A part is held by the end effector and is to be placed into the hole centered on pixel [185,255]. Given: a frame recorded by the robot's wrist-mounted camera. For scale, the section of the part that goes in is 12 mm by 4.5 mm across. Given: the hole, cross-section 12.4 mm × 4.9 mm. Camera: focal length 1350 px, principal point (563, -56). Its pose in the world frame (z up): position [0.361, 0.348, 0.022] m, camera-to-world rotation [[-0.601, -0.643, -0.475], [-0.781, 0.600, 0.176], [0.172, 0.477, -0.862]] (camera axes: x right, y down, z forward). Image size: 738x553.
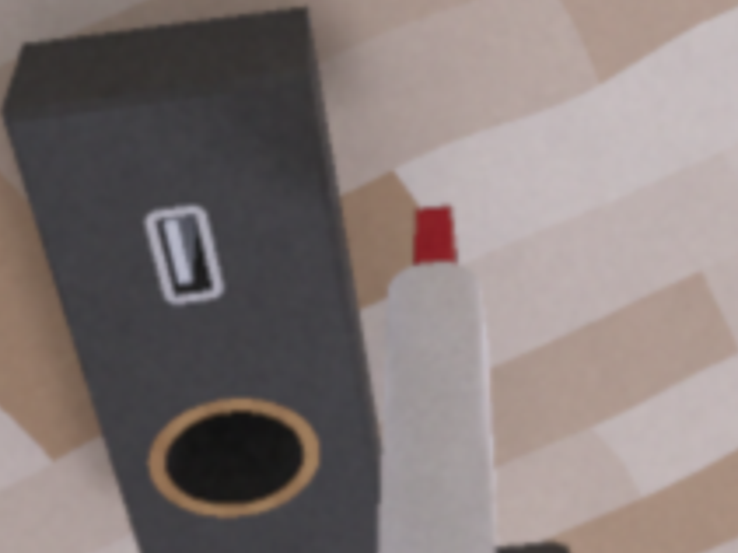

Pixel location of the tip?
(437, 243)
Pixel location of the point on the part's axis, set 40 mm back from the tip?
(440, 536)
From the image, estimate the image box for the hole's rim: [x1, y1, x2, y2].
[153, 212, 215, 297]
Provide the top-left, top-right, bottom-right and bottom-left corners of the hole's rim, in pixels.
(153, 218), (196, 212), (215, 290), (174, 297)
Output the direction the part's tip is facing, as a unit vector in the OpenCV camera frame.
[-0.09, -0.49, 0.87]
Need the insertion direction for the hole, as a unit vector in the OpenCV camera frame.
[-0.17, -0.48, 0.86]
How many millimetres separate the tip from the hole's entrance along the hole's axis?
4.8 mm
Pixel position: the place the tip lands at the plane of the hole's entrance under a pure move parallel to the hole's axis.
(434, 217)
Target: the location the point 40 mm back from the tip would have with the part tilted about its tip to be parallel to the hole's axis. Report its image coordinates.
(477, 530)
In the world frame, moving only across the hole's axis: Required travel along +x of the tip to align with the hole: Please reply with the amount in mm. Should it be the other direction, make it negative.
17.0
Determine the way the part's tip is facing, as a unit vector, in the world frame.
[-0.05, -0.07, -1.00]
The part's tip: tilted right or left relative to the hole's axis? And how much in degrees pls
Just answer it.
Right, 5°
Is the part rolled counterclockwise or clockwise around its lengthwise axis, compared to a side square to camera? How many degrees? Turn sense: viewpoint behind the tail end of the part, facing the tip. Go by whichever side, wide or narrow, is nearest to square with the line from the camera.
Counterclockwise, 5°
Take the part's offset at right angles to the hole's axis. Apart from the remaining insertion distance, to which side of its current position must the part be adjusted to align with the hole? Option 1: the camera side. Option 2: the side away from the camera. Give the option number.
2
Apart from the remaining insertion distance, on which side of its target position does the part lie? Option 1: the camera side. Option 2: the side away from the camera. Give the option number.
1
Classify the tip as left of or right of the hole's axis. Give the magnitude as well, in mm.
Right, 29.6 mm
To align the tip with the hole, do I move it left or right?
Left
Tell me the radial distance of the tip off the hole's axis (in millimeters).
29.8 mm
